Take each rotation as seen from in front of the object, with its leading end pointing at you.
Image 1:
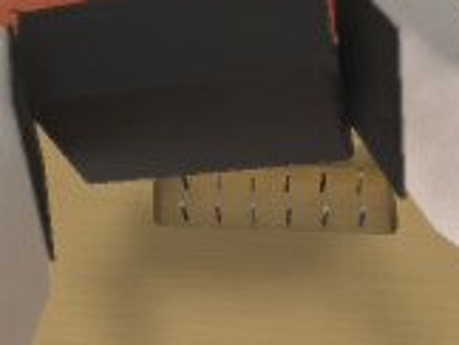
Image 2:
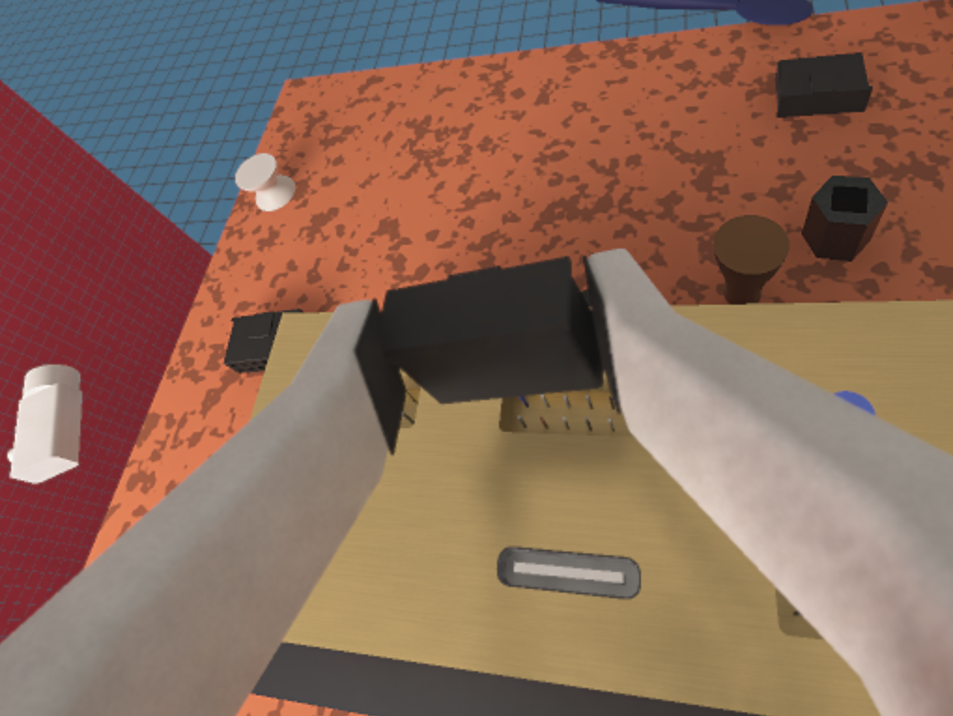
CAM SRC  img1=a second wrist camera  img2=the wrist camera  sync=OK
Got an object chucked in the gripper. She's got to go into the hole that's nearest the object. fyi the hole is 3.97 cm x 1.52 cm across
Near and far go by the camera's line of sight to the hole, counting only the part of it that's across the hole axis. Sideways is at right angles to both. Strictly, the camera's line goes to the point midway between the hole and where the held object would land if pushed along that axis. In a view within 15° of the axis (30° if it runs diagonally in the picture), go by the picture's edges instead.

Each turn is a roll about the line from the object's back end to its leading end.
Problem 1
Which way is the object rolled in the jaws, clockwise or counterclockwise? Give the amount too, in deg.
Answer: 12 degrees counterclockwise
